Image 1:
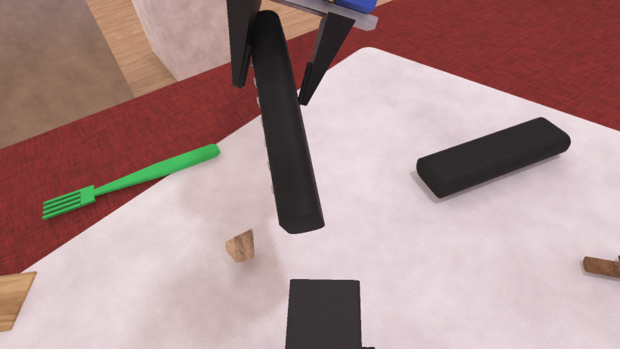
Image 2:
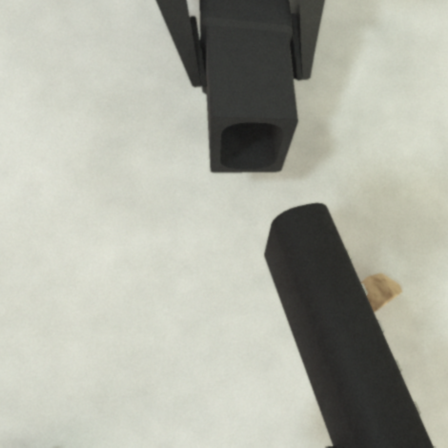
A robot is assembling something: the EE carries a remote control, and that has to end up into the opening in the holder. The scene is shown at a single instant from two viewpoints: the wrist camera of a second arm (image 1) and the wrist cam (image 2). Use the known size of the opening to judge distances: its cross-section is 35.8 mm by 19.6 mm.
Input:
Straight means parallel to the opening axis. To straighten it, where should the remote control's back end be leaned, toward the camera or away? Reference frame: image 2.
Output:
It should be leaned away from the camera.

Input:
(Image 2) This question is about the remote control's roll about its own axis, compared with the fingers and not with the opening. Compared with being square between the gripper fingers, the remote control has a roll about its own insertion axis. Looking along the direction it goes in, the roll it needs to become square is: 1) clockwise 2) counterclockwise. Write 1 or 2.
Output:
2

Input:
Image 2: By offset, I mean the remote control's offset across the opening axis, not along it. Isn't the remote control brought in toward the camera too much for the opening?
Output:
No

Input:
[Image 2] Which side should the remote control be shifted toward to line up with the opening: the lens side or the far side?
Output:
the lens side

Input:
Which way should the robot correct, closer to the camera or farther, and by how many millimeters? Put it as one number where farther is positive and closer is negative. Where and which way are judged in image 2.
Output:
-1.8 mm

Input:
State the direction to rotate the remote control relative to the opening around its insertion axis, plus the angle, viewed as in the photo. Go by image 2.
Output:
counterclockwise, 3°

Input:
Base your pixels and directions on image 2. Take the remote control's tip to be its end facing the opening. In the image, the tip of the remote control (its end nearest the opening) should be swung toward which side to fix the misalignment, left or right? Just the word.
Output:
right

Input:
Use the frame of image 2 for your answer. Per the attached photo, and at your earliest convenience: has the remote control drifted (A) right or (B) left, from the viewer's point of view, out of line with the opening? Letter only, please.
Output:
A
